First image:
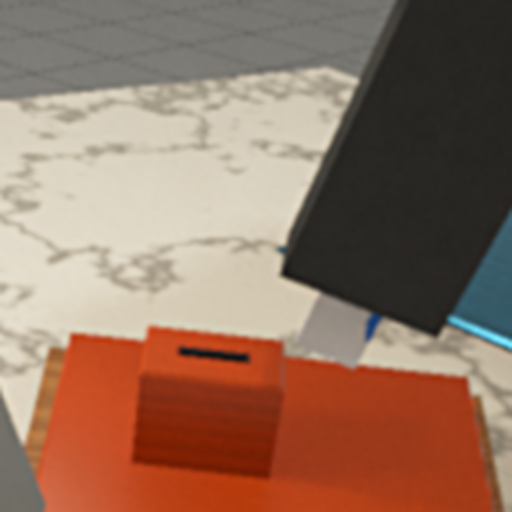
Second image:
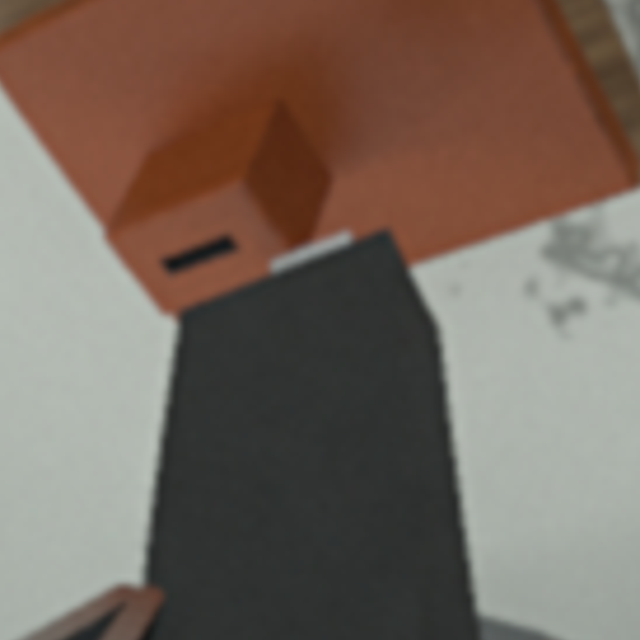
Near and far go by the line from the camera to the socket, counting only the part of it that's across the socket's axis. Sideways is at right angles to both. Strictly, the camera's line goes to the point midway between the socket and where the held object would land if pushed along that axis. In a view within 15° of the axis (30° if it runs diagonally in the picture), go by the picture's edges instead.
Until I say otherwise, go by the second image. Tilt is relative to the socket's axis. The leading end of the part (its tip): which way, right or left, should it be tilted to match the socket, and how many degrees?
Right, 8°
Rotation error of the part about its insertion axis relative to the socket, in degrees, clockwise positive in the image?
+6
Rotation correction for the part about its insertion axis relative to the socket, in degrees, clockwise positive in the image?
-6
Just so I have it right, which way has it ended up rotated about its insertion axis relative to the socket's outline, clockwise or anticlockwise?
Clockwise
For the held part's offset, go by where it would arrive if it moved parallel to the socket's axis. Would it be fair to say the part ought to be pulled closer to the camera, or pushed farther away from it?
pushed
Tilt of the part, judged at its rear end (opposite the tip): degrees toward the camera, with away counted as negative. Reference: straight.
11°
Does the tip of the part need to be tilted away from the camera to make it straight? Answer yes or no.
no
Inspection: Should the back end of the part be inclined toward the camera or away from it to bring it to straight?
The back end should be inclined 11° away from the camera.
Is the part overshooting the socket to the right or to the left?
right
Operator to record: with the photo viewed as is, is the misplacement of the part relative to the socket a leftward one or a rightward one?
Rightward
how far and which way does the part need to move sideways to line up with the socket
8 mm left
